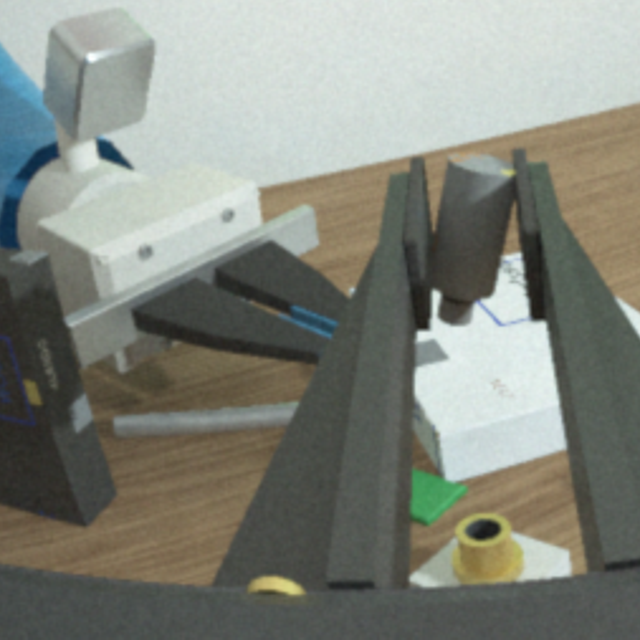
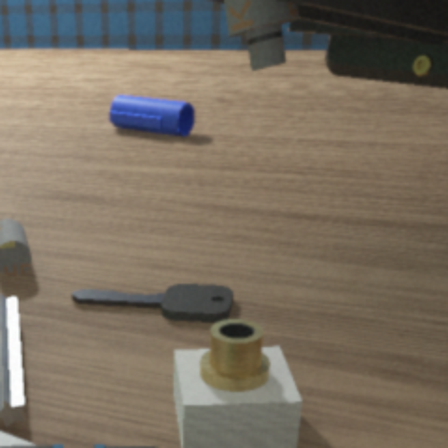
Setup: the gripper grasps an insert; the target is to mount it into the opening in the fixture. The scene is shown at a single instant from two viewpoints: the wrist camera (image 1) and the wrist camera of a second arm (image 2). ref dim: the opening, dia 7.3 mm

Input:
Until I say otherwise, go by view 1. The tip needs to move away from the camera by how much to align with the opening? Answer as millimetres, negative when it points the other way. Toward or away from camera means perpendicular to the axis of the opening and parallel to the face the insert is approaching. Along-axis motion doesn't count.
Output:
4

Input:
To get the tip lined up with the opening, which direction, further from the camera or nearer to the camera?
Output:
Further

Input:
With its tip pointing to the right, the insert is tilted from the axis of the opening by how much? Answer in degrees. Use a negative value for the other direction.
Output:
-16

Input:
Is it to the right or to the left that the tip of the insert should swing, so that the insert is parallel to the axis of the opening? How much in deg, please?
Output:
16° right
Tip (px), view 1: (453, 319)
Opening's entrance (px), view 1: (483, 529)
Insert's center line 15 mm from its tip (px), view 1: (468, 242)
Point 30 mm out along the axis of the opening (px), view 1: (466, 413)
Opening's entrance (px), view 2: (236, 330)
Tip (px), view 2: (268, 67)
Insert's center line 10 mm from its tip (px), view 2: (261, 8)
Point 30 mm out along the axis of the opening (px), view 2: (245, 194)
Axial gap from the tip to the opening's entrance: 53 mm
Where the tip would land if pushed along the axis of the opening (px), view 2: (250, 324)
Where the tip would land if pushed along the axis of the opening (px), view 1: (484, 541)
